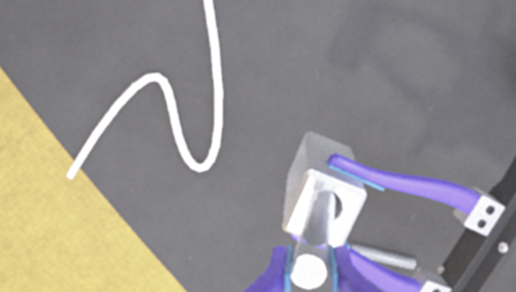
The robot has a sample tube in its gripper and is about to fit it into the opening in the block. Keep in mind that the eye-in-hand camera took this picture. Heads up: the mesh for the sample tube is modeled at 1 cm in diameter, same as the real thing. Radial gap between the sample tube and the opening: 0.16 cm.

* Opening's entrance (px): (326, 207)
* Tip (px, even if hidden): (322, 200)
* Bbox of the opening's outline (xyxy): [309, 191, 342, 222]
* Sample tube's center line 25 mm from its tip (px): (318, 221)
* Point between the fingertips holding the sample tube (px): (310, 253)
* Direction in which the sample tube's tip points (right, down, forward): [0.12, -0.36, 0.92]
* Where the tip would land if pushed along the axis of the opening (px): (322, 194)

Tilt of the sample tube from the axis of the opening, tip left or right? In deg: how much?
5° right

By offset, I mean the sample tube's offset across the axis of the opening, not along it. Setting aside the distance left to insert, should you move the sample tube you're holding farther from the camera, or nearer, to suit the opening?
Farther

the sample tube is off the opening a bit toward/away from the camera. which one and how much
toward, 5 mm

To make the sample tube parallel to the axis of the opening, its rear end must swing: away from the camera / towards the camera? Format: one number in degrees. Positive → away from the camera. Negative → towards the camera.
+3

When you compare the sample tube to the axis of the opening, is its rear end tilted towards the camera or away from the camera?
Towards
